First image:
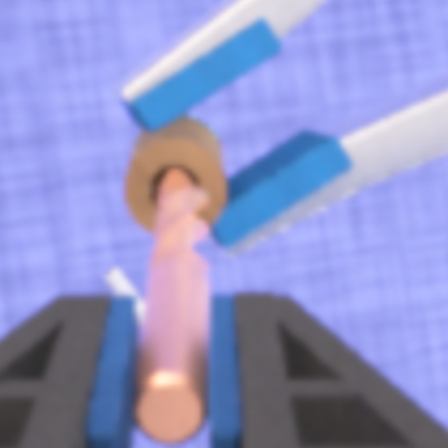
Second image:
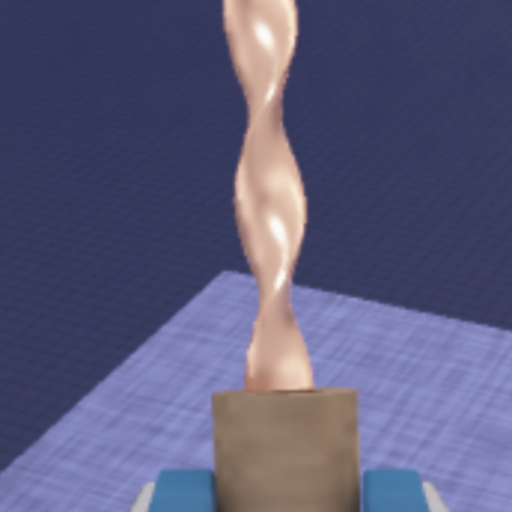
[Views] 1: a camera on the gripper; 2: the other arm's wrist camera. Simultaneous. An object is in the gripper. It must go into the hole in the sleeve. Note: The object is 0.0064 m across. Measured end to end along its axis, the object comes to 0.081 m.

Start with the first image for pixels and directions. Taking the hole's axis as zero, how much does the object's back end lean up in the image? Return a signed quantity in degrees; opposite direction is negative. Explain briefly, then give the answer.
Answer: Leading end at [183, 189]
50 mm back along its center line: [177, 301]
If it were straight, that would be at [177, 286]
The difference has a component of 15.1 px down in the image
At about 9.51 px/mm, that's 15.1 / 9.51 = 1.6 mm
Its back end leans asin(1.6 / 50) = 2° that way, so its leading end points up in the image
Answer: -2

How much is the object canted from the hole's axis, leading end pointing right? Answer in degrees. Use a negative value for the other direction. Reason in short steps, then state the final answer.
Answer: Leading end at [183, 189]
50 mm back along its center line: [177, 301]
If it were straight, that would be at [177, 286]
The difference has a component of 0.7 px left
At about 9.95 px/mm, that's 0.7 / 9.95 = 0.1 mm
Its back end leans asin(0.1 / 50) = 0° that way
Answer: 0
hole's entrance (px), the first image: [174, 190]
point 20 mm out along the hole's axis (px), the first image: [171, 223]
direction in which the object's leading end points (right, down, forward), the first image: [0.00, -0.32, 0.95]
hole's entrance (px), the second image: [284, 391]
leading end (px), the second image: [279, 389]
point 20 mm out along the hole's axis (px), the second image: [279, 167]
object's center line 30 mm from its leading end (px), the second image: [261, 46]
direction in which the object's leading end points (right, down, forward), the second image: [0.05, 0.98, 0.19]
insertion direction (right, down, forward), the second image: [0.02, 0.98, 0.21]
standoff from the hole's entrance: 0.2 mm
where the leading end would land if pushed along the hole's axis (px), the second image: [279, 392]
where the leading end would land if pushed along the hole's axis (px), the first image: [184, 189]

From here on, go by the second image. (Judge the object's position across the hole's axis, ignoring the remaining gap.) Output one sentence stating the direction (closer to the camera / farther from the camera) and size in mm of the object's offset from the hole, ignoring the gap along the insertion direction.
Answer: The object is 1.1 mm closer to the camera.

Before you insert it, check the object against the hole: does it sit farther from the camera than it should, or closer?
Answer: Closer
